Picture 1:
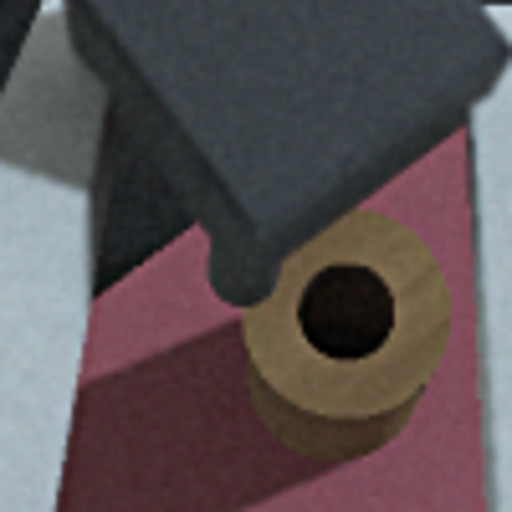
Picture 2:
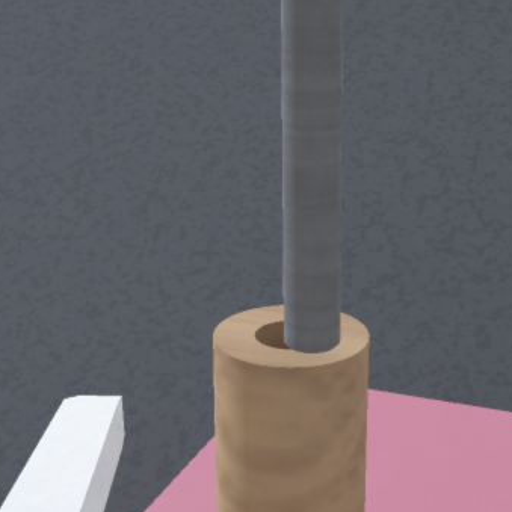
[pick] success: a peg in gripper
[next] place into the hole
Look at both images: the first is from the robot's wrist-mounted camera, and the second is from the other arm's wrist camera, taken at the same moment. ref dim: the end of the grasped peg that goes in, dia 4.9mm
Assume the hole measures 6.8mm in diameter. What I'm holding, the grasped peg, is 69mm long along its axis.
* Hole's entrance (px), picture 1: (346, 311)
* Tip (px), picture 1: (243, 272)
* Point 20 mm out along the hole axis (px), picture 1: (355, 262)
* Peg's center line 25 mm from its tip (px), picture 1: (254, 208)
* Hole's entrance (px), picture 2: (291, 334)
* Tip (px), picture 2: (312, 344)
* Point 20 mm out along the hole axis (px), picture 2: (291, 125)
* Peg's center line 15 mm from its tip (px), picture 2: (311, 178)
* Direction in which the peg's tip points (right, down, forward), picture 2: [0.00, 0.94, 0.35]
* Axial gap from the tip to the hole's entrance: 2.2 mm
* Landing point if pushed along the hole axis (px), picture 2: (311, 367)
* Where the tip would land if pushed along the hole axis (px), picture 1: (243, 277)
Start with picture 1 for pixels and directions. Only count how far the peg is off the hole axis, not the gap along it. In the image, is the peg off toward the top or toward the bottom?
Top
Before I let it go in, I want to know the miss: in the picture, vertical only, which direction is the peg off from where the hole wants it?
Up
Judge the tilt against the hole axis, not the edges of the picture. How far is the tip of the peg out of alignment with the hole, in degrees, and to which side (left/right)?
2 degrees, left
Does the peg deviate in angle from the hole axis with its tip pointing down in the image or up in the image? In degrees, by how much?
Up, 1°
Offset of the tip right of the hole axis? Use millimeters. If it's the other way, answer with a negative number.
-7.1
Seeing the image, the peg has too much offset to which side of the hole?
The left
